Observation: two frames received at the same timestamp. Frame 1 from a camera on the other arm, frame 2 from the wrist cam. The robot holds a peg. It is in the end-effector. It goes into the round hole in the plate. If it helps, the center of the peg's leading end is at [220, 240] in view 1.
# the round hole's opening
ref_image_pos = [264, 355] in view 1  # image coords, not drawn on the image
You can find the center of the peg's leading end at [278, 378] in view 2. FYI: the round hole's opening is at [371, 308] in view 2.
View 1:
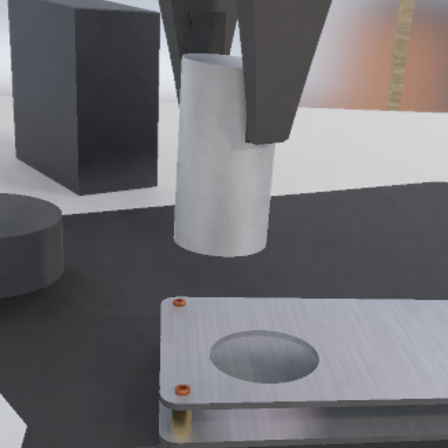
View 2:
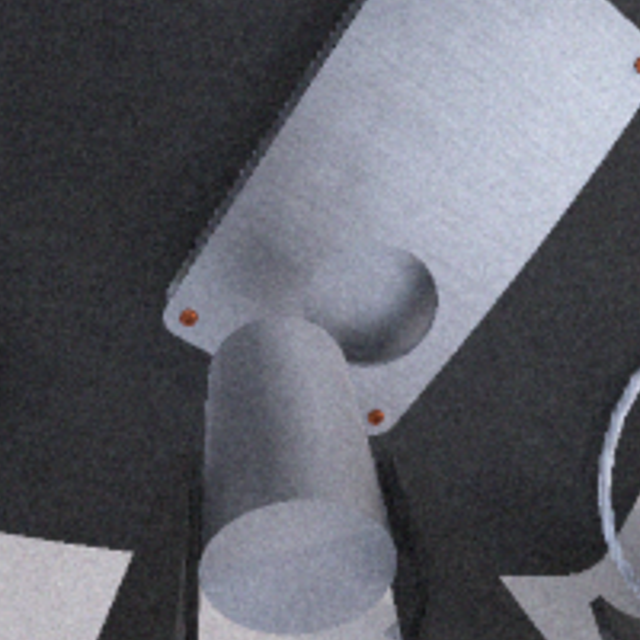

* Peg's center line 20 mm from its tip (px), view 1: [225, 172]
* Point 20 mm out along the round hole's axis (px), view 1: [270, 290]
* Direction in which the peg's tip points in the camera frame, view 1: [-0.13, 0.93, 0.36]
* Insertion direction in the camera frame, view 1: [-0.11, 0.92, 0.37]
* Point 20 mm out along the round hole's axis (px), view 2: [388, 353]
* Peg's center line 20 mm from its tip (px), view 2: [285, 441]
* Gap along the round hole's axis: 27.2 mm
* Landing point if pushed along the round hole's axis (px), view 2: [271, 312]
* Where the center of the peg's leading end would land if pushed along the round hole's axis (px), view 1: [215, 325]
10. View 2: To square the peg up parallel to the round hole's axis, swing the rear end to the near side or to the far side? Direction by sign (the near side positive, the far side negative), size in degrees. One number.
-1
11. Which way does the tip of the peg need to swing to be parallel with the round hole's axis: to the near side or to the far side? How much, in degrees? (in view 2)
1° to the near side
